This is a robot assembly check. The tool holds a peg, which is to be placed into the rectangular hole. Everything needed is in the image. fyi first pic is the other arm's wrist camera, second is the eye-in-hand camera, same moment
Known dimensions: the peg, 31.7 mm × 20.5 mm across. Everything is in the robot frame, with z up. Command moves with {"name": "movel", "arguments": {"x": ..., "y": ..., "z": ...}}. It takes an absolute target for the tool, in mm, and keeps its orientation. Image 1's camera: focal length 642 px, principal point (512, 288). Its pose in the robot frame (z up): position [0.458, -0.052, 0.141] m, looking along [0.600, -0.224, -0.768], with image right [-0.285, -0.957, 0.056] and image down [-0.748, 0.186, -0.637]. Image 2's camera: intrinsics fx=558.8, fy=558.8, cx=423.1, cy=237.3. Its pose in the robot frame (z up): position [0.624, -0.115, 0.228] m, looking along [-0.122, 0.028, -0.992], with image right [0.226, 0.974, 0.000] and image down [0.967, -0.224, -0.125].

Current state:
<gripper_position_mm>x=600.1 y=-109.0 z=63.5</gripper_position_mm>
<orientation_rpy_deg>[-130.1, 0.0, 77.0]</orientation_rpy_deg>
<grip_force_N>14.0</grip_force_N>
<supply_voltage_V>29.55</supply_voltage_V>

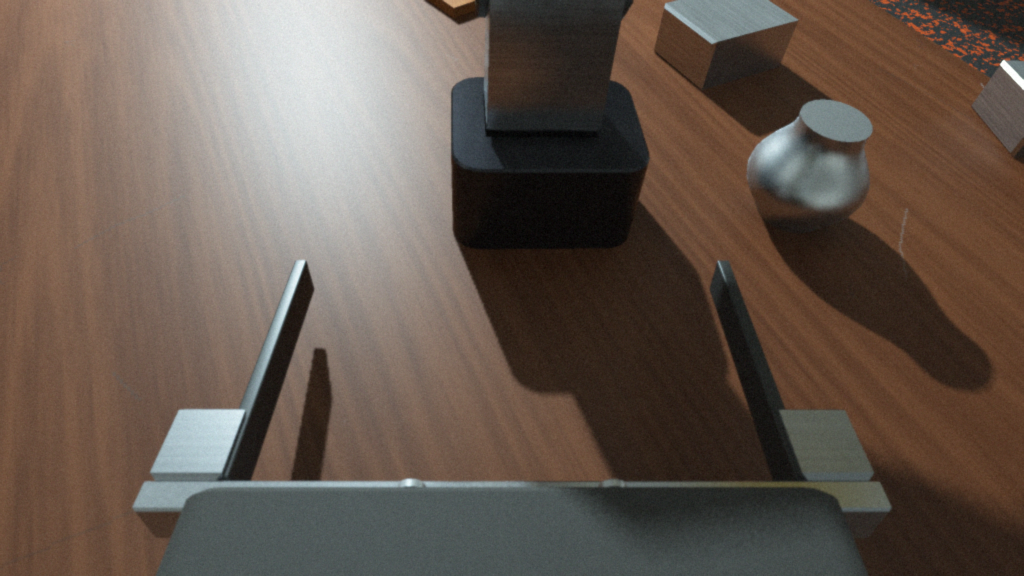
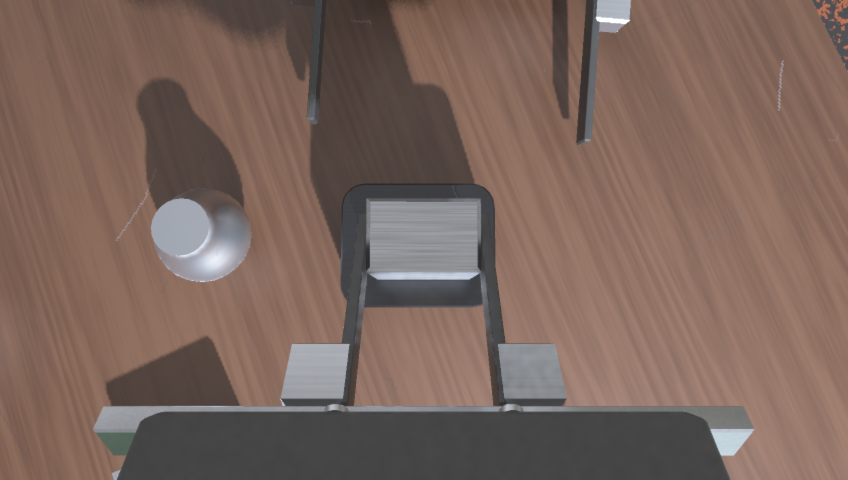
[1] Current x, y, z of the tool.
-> x=600.1 y=-109.0 z=63.5

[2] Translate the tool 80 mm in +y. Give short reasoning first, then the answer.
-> Now at x=600.1 y=-109.0 z=63.5
Move by x=0.0 y=80.0 z=0.0
x: 600.1 + 0.0 = 600.1
y: -109.0 + 80.0 = -29.0
z: 63.5 + 0.0 = 63.5
So: {"name": "movel", "arguments": {"x": 600.1, "y": -29.0, "z": 63.5}}
